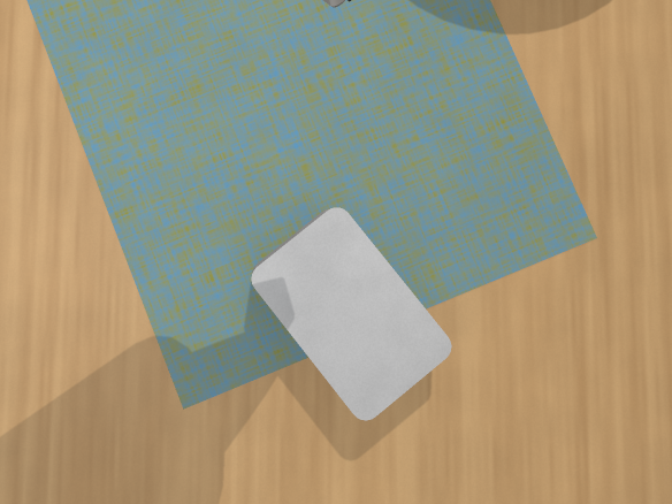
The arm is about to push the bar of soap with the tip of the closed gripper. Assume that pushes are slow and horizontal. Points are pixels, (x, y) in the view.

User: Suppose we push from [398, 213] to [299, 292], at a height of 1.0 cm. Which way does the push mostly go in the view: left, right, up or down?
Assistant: left

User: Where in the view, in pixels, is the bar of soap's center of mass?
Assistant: [346, 308]

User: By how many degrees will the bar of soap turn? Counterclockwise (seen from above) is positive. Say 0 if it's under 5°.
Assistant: 42
